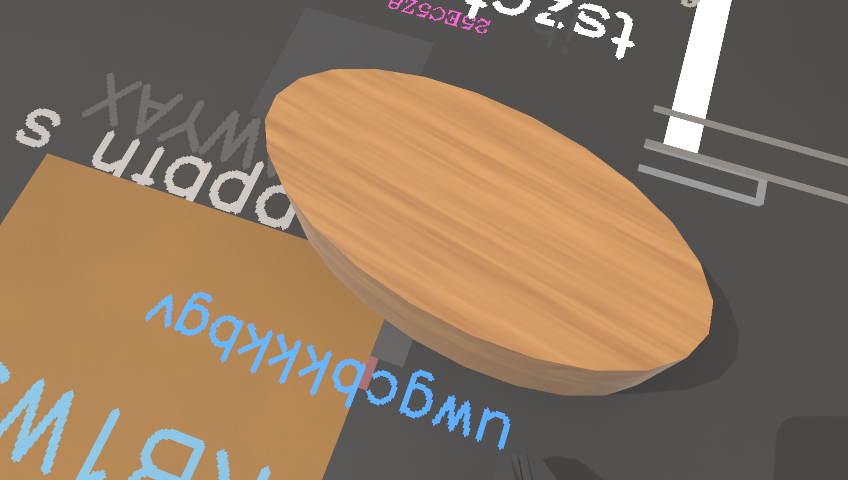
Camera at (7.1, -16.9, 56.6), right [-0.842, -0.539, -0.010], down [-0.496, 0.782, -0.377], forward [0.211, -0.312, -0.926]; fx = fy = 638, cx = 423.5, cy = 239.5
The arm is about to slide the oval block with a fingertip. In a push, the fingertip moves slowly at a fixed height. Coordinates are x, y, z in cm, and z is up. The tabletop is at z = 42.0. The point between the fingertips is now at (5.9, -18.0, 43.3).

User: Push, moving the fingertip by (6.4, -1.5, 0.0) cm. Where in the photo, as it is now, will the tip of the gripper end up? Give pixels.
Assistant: (299, 255)

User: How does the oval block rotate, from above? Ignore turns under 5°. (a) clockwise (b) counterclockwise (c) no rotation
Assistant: c
